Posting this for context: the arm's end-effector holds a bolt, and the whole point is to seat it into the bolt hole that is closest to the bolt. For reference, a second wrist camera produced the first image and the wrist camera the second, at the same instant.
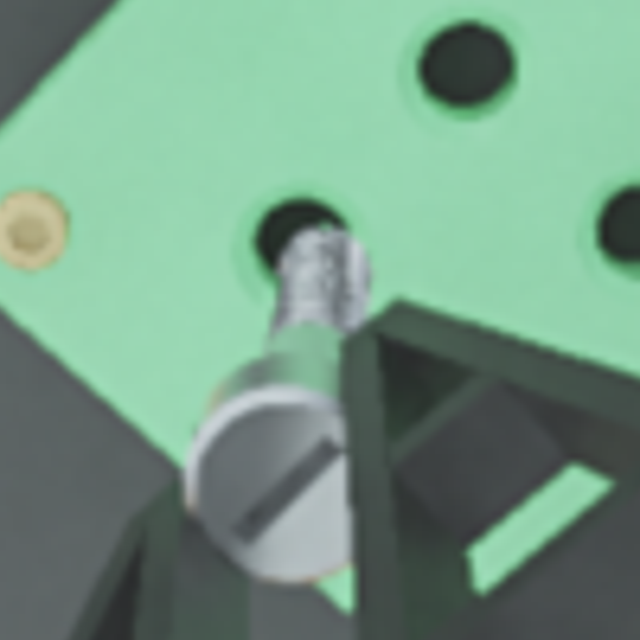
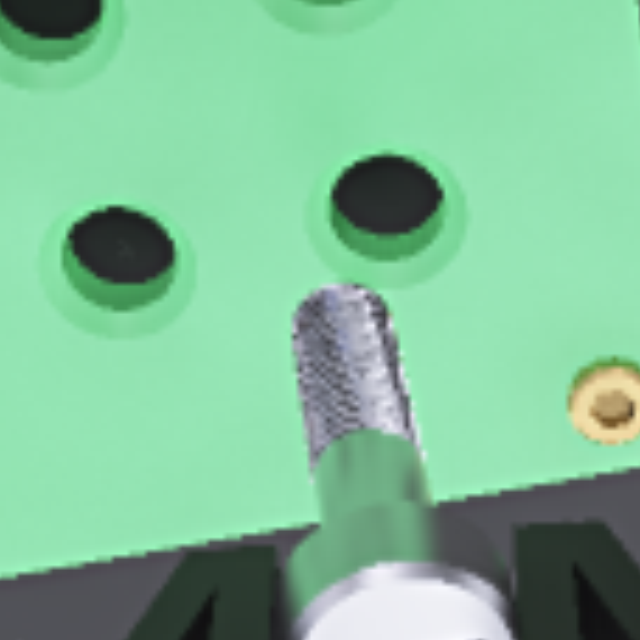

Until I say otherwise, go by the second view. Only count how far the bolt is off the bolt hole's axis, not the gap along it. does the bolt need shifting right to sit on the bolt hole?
yes

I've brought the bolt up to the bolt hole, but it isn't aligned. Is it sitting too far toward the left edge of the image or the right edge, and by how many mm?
The left edge, 2.4 mm

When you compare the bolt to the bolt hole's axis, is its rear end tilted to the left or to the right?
right

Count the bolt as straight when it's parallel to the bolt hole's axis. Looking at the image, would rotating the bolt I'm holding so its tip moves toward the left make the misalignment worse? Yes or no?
Yes

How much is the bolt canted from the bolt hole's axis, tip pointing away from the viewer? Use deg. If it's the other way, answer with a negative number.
0
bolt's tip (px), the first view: (328, 269)
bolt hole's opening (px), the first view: (302, 251)
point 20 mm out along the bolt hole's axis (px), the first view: (309, 343)
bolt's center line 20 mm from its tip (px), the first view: (305, 390)
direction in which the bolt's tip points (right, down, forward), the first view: [0.09, -0.18, 0.98]
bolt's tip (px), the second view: (340, 325)
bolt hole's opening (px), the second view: (386, 217)
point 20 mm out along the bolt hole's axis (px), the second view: (382, 380)
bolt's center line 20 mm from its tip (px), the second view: (376, 512)
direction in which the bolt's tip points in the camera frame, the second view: [-0.08, -0.58, 0.81]
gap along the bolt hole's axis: 11.8 mm
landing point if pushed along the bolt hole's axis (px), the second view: (345, 233)
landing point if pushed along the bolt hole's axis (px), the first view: (323, 219)

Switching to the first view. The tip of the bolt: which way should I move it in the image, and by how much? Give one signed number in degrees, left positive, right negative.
6°

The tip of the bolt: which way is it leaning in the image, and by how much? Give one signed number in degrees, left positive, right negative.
-6°
